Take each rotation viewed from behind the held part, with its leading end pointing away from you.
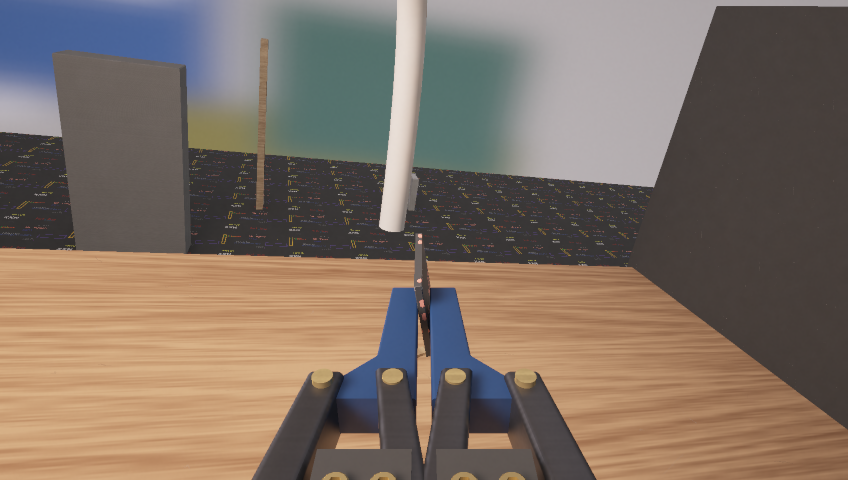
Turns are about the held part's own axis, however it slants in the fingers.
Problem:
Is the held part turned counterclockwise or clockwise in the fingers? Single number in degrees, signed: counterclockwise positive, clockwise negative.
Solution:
8
